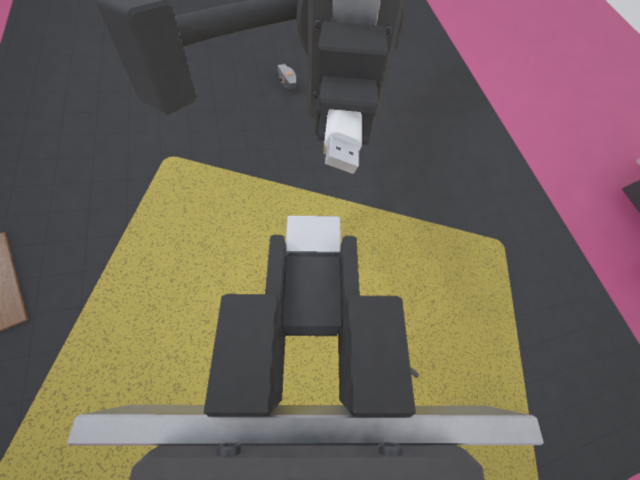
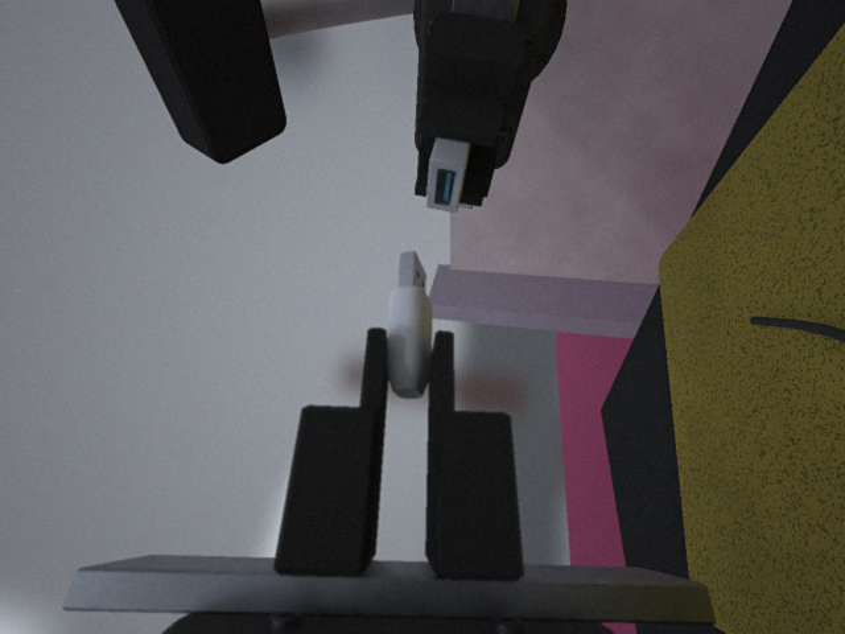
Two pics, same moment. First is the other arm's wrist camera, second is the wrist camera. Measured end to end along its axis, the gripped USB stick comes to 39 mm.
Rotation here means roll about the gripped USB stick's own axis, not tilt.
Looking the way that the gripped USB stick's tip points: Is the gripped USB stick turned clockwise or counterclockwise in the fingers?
Counterclockwise
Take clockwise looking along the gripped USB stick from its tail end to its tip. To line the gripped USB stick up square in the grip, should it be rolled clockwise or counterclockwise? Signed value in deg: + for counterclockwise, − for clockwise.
-18
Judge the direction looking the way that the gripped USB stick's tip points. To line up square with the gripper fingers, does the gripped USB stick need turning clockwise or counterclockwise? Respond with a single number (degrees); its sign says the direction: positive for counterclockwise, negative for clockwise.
-18
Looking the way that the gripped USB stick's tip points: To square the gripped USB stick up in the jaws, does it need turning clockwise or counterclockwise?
Clockwise
